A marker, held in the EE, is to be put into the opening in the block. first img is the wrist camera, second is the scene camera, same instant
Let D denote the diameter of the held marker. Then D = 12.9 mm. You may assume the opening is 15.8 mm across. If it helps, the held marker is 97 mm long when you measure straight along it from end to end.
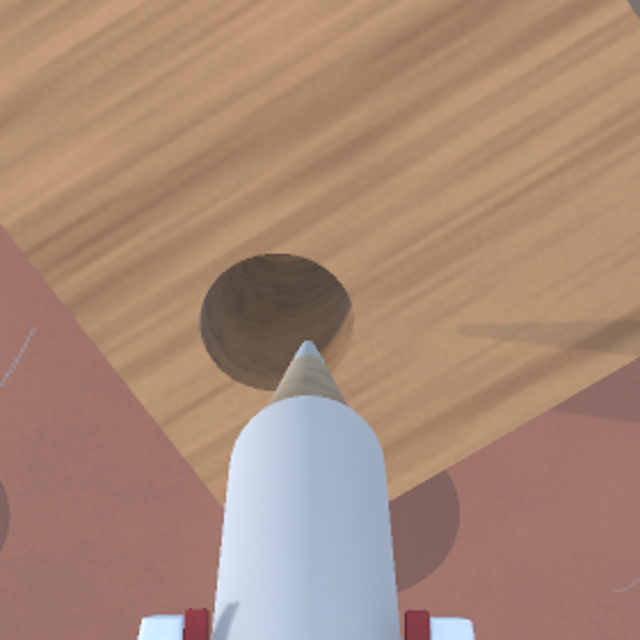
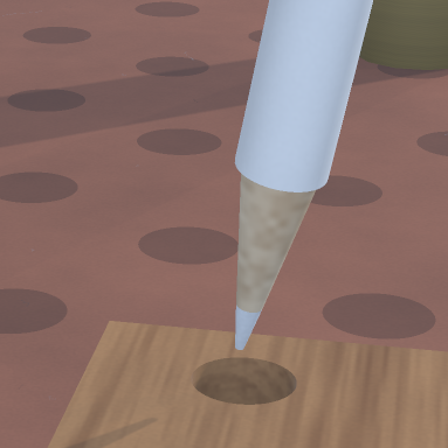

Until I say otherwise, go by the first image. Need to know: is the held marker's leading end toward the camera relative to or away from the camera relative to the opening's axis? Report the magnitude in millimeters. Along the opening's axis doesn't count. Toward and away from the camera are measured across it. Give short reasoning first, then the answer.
The first image: leading end at (308, 347), opening at (277, 323)
The second image: leading end at (239, 347), opening at (243, 380)
Let g be the gap along the axis, d the offset away from the first image's camera, and s the offset to the right in the first image
s ≈ 3.2 mm
In the first image it looks 2.2 mm out along the axis: 0.51 g + 0.86 d - 0.01 s = 2.2
In the second image it looks 4.8 mm out along the axis: 0.89 g + 0.29 d - 0.34 s = 4.8
Solving: g = 7.2 mm, d = -1.6 mm
=> Toward, 1.6 mm
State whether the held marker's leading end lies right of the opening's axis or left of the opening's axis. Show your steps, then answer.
Leading end at (308, 347), opening at (277, 323)
Gap along the axis ≈ 7.0 mm
Pushed straight in, it lands at (308, 309)
Its miss has a component of 31.0 px right
Scale that way ≈ 9.81 px/mm
Offset = 31.0 / 9.81 = 3.2 mm
=> Right
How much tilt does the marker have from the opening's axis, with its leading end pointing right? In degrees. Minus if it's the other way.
0
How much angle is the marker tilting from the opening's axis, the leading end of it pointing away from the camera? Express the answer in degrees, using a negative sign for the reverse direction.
12
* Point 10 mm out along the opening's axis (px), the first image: (274, 377)
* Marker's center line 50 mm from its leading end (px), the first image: (306, 585)
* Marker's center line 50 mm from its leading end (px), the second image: (313, 33)
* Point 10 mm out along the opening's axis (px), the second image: (246, 319)
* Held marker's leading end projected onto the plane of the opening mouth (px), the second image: (237, 390)
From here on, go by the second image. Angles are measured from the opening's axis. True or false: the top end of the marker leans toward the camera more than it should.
True
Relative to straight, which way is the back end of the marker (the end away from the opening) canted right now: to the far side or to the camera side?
Camera side
